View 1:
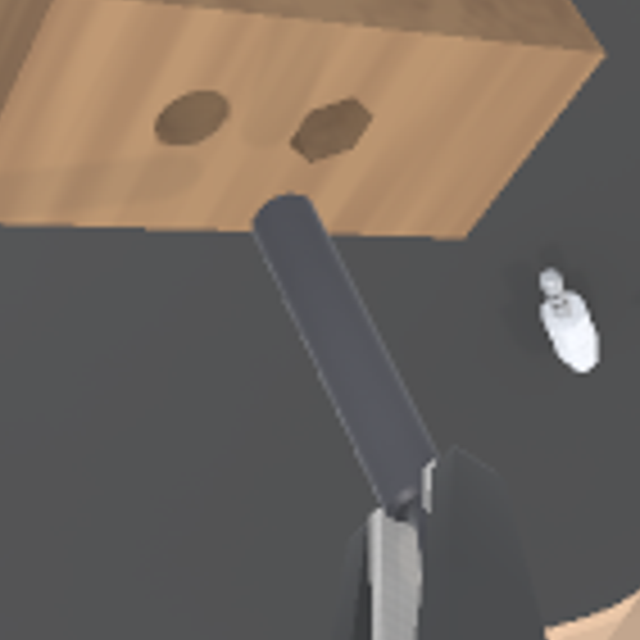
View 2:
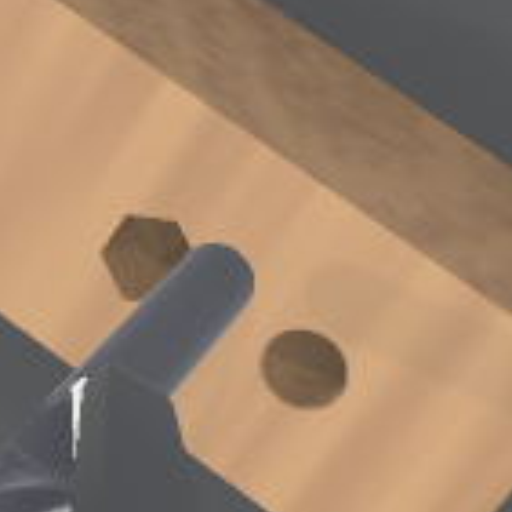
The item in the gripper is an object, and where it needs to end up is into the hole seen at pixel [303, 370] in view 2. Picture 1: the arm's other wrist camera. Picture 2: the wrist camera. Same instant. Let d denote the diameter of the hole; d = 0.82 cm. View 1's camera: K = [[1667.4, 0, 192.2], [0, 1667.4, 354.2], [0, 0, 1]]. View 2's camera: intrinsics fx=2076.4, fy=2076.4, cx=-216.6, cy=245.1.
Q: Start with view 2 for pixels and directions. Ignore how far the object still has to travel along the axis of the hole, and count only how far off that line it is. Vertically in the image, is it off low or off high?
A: High

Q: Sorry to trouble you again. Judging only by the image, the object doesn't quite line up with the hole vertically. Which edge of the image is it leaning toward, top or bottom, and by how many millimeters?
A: Top, 10.7 mm

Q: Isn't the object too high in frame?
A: Yes

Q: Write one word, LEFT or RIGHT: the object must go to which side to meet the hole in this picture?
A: RIGHT
